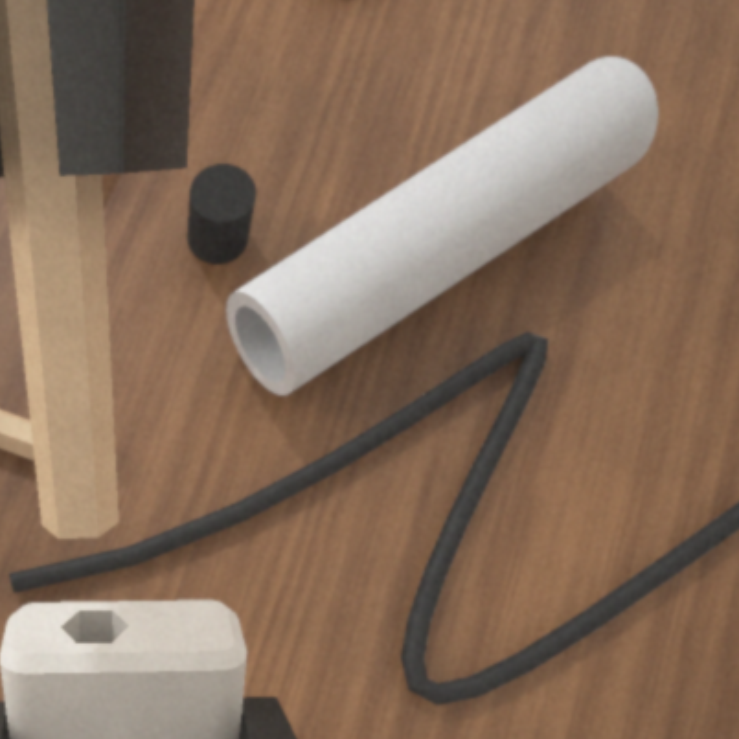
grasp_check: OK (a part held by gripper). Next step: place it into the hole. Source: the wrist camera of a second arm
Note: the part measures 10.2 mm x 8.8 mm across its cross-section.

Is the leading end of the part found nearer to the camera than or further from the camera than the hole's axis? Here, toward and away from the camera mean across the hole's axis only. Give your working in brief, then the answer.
Tip at x=80, y=523, hole at x=94, y=626
Gap along the axis ≈ 19.6 mm
Pushed straight in, it lands at x=86, y=645
Its miss has a component of 18.3 px nearer to the camera
Scale that way ≈ 3.77 px/mm
Offset = 18.3 / 3.77 = 4.9 mm
Final answer: Nearer
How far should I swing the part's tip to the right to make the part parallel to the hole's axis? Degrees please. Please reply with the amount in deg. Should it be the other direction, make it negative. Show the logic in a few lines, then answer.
Tip at x=80, y=523
50 mm back along its center line: x=42, y=48
If it were straight, that would be at x=56, y=46
The difference has a component of 14.5 px to the left
At about 10.47 px/mm, that's 14.5 / 10.47 = 1.4 mm
Its rear end leans asin(1.4 / 50) = 2° that way, so its tip points to the right
Final answer: -2
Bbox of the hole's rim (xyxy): [62, 610, 127, 643]
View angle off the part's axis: 66°
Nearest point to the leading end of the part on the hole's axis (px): x=90, y=507
